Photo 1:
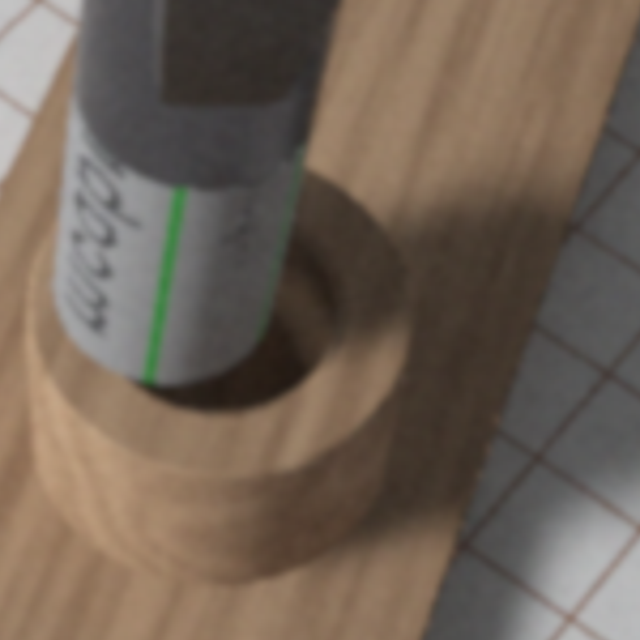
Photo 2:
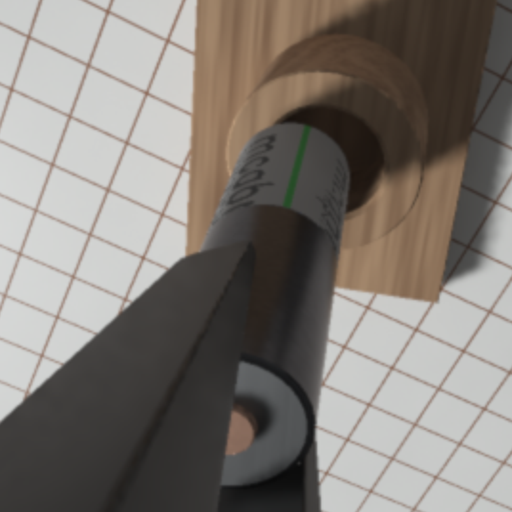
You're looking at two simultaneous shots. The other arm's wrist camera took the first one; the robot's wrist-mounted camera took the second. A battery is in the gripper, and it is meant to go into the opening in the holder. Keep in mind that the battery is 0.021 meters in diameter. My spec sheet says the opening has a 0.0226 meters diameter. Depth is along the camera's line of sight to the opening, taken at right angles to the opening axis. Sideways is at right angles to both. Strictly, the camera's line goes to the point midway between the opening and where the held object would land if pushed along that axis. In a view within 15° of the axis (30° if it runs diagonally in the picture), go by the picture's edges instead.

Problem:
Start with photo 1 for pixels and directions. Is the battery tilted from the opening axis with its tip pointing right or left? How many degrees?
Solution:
3 degrees left

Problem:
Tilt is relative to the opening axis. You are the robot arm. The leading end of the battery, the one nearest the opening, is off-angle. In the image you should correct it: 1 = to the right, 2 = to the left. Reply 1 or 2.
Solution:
1

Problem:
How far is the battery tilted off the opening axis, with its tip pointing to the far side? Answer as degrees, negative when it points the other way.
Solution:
1

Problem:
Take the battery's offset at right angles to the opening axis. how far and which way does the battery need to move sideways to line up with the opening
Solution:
5.7 mm right

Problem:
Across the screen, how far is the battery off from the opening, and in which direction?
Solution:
5.7 mm to the left
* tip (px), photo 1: (162, 289)
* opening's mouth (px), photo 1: (220, 305)
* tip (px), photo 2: (293, 174)
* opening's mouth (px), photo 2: (324, 165)
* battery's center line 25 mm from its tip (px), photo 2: (276, 239)
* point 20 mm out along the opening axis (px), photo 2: (307, 213)
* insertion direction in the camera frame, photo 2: [0.03, -0.44, 0.90]
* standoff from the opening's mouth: 2.5 mm
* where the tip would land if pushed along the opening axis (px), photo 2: (295, 169)
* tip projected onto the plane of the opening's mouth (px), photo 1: (162, 303)
